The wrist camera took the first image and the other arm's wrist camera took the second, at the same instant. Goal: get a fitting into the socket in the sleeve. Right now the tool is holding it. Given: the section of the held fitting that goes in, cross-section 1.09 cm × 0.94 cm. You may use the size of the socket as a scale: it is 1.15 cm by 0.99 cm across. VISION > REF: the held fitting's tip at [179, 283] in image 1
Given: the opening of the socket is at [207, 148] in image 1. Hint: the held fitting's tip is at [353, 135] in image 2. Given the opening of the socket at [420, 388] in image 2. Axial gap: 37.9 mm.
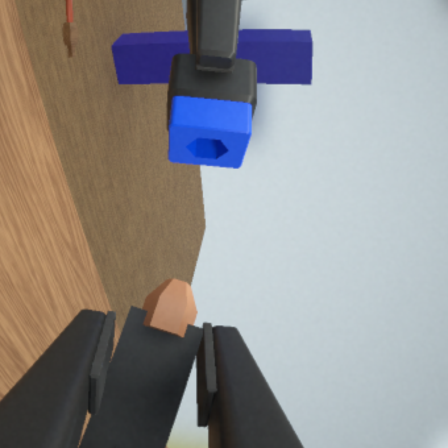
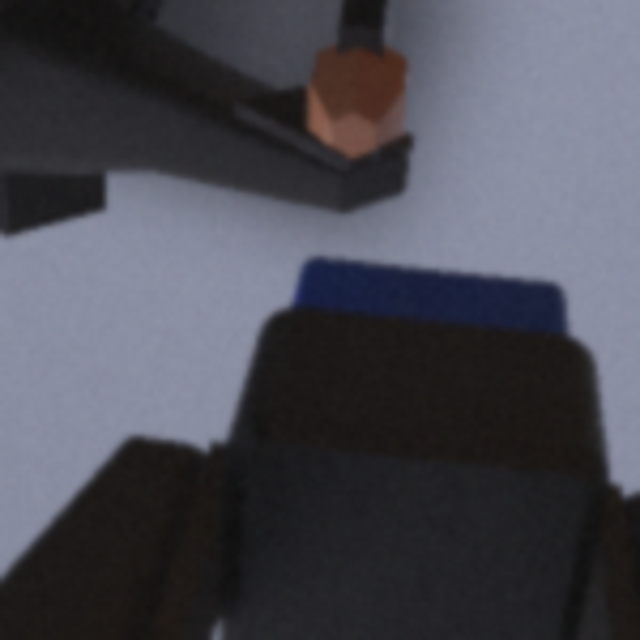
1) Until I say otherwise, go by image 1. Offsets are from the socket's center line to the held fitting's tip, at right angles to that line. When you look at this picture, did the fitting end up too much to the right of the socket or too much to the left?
left

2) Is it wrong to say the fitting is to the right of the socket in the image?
Yes

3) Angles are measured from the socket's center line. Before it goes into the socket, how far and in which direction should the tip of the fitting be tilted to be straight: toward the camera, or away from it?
2° toward the camera

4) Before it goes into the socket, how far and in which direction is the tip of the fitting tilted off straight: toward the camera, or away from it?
2° away from the camera

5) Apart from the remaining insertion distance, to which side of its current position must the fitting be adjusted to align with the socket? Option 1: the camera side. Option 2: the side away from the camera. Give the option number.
2

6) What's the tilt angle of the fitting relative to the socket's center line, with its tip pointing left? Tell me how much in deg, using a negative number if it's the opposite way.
-11

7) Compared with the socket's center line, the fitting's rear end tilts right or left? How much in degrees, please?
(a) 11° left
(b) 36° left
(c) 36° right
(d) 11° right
a
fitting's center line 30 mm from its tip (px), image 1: [131, 422]
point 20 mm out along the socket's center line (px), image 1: [201, 220]
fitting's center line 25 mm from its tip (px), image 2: [370, 13]
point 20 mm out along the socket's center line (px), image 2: [431, 266]
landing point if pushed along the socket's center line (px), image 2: [306, 328]
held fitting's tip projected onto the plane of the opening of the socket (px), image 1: [194, 128]

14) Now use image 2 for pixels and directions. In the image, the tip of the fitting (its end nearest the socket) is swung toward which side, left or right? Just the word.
right

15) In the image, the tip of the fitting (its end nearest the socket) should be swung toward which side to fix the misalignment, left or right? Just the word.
left
